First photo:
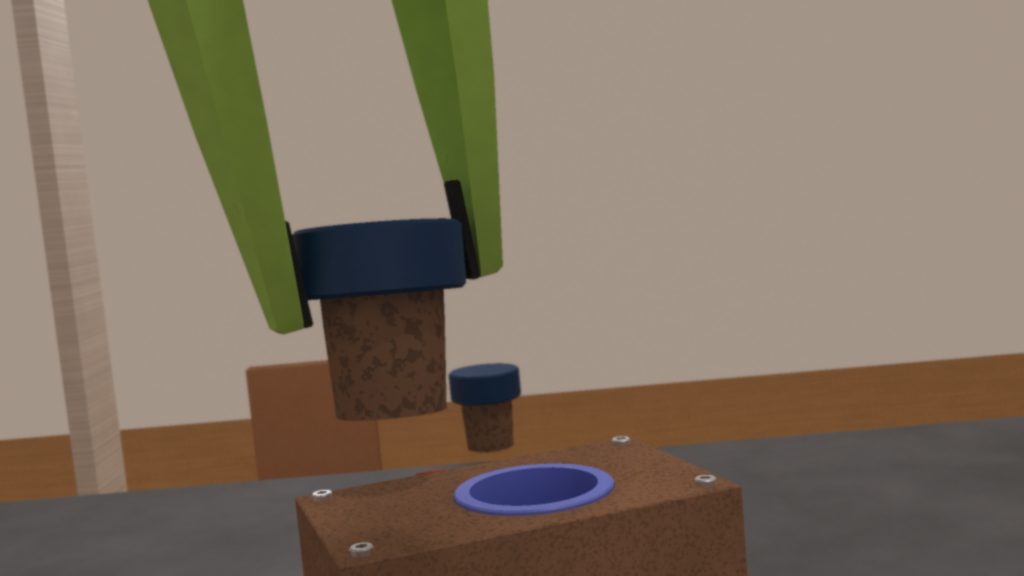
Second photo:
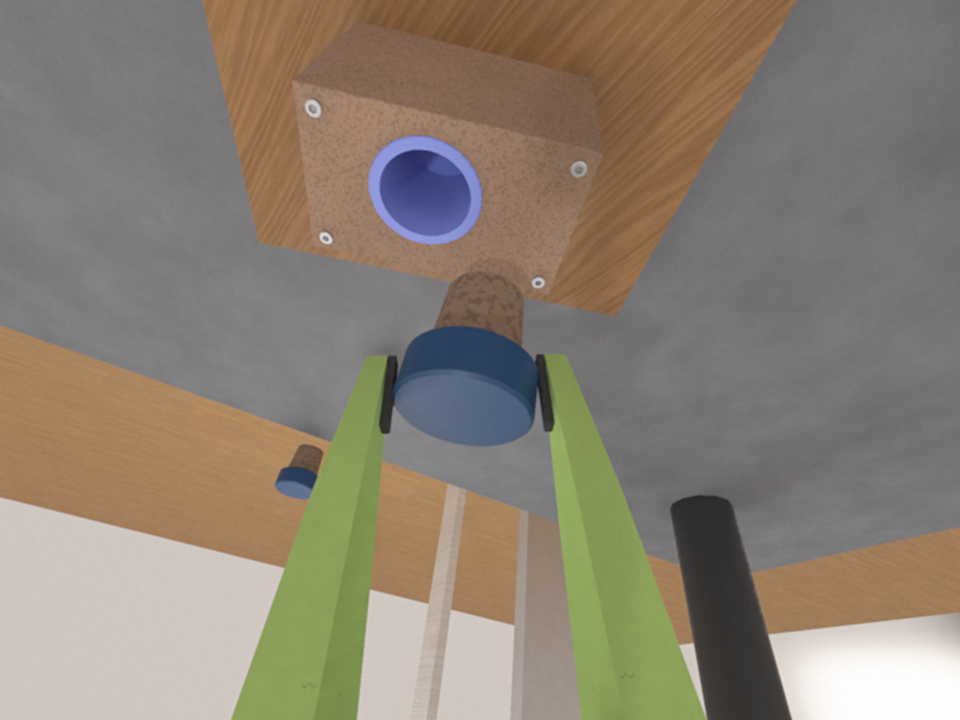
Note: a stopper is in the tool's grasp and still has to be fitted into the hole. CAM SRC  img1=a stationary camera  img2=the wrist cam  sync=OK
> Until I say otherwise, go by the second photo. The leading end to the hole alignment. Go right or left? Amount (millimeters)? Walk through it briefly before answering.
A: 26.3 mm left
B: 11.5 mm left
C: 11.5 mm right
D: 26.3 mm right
Leading end at (485, 300), hole at (425, 196)
Gap along the axis ≈ 16.5 mm
Pushed straight in, it lands at (490, 269)
Its miss has a component of 79.5 px right
Scale that way ≈ 3.02 px/mm
Offset = 79.5 / 3.02 = 26.3 mm
Answer: A

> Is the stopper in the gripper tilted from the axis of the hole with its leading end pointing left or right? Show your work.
Leading end at (485, 300)
30 mm back along its center line: (470, 374)
If it were straight, that would be at (475, 370)
The difference has a component of 3.6 px left
At about 3.46 px/mm, that's 3.6 / 3.46 = 1.0 mm
Its back end leans asin(1.0 / 30) = 2° that way, so its leading end points right
Answer: Right

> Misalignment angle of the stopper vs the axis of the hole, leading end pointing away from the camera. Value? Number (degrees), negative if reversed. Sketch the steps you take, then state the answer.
Leading end at (485, 300)
30 mm back along its center line: (470, 374)
If it were straight, that would be at (475, 370)
The difference has a component of 6.0 px farther from the camera
At about 2.22 px/mm, that's 6.0 / 2.22 = 2.7 mm
Its back end leans asin(2.7 / 30) = 5° that way, so its leading end points closer to the camera
Answer: -5

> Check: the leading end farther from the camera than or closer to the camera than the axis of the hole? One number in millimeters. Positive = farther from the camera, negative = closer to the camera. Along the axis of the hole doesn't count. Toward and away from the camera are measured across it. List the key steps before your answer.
The second photo: leading end at (485, 300), hole at (425, 196)
The first photo: leading end at (391, 412), hole at (533, 485)
Let g be the gap along the axis, d the offset away from the second photo's camera, and s the offset to the right in the second photo
s ≈ 26.3 mm
In the second photo it looks 22.7 mm out along the axis: 0.52 g + 0.84 d - 0.14 s = 22.7
In the first photo it looks 19.5 mm out along the axis: 0.96 g + 0.27 d - 0.08 s = 19.5
Solving: g = 16.6 mm, d = 21.2 mm
Answer: 21.2

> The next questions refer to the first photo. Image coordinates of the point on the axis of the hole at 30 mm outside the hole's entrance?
(521, 352)

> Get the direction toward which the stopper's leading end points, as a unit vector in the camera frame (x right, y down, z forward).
[0.08, 1.00, 0.01]

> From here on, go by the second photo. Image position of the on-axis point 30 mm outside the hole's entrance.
(404, 253)

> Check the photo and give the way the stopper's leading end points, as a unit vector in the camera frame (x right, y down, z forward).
[0.15, -0.79, 0.59]

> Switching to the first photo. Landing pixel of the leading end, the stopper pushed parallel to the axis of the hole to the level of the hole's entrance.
(398, 481)

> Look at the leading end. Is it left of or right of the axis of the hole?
Left

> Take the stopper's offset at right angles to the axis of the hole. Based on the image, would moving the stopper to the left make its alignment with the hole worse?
Yes
